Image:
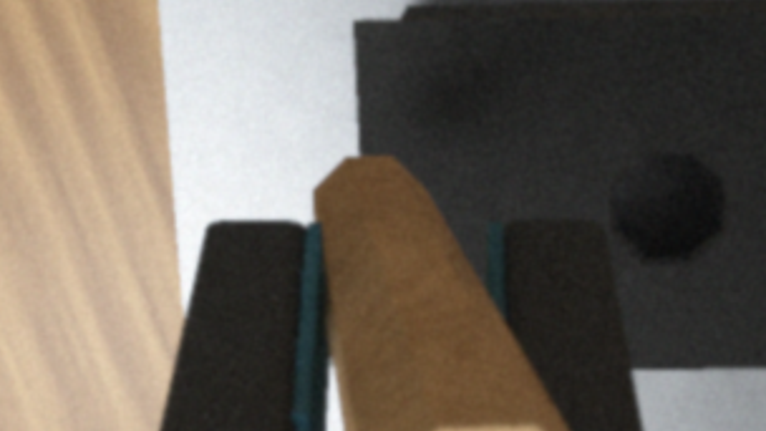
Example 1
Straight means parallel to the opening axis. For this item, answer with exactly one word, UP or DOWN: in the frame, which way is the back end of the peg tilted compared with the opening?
UP
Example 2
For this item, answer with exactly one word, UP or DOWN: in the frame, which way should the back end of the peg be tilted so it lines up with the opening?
DOWN
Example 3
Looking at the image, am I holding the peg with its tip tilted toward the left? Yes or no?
Yes
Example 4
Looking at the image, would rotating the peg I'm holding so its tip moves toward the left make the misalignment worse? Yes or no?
Yes
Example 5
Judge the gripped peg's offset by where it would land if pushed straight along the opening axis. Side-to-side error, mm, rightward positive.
-30.8 mm
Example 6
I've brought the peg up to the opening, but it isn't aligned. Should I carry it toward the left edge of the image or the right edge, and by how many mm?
The right edge, 30.8 mm
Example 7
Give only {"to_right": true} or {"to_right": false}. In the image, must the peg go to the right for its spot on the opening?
{"to_right": true}
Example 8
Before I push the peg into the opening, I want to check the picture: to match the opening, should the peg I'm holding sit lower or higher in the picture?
lower
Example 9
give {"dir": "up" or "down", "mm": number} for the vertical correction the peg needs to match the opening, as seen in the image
{"dir": "down", "mm": 3.4}
